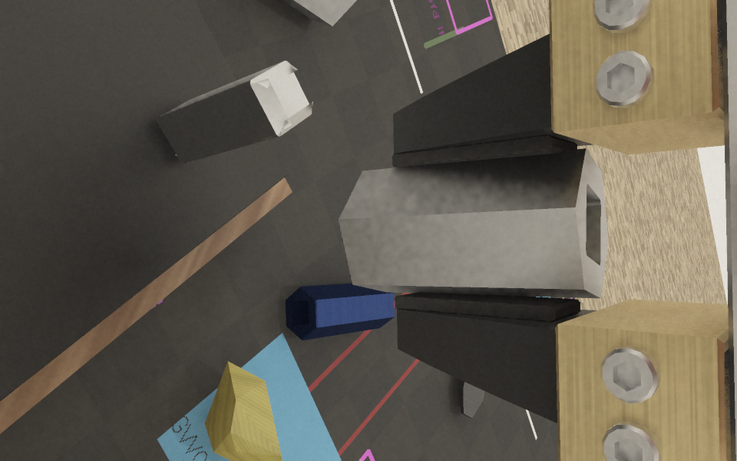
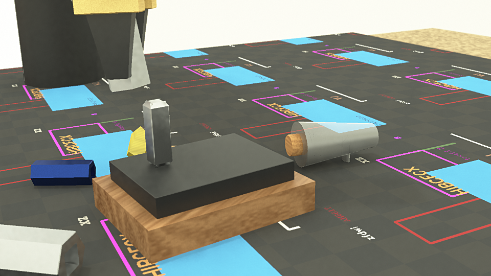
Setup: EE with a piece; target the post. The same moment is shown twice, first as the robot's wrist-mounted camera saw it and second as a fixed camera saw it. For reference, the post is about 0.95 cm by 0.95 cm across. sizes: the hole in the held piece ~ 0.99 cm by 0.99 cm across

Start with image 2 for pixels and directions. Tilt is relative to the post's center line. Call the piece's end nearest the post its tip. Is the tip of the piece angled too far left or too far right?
Too far right

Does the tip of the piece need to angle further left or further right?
Further left

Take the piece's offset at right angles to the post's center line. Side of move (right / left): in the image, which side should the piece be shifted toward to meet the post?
Right

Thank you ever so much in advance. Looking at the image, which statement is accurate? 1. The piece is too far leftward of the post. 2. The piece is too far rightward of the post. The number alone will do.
1

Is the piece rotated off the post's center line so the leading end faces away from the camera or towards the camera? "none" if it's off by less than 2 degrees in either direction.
Towards

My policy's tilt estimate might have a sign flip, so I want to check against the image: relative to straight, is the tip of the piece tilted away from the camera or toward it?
The tip is tilted toward the camera.

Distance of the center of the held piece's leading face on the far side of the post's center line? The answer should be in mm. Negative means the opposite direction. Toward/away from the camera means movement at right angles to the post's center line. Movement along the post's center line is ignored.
24.5

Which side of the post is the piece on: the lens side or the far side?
the far side
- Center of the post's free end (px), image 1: (291, 95)
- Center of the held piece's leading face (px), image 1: (373, 233)
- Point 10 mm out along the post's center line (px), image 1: (336, 79)
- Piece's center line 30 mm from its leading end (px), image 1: (547, 227)
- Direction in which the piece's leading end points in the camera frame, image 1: [-0.85, 0.03, 0.52]
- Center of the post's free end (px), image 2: (155, 101)
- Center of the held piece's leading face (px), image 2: (130, 86)
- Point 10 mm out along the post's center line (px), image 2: (153, 80)
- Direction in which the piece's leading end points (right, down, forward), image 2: [0.18, 0.95, 0.27]
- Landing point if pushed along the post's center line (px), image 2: (130, 90)
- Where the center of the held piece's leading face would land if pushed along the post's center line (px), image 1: (365, 234)

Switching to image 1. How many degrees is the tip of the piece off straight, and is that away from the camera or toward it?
8°, toward the camera

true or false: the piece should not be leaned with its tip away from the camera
false
